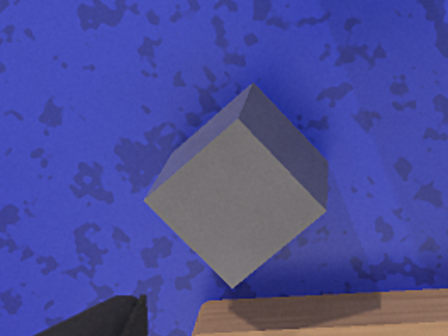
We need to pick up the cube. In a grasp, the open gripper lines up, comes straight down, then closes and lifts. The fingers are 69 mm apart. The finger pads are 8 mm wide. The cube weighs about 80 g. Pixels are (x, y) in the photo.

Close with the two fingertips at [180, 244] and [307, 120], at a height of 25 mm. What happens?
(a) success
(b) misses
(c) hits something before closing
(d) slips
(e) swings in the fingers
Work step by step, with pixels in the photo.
Way in: clear.
The fingers overlap it by 19 mm from their tips.
Width at the pads: 44 mm
Once gripped, the pads press on it head-on.
Weight: about 80 g
Center of mass: [243, 179], 1 mm horizontally from the middle of where it's gripped
The pads can hold that.
Answer: a
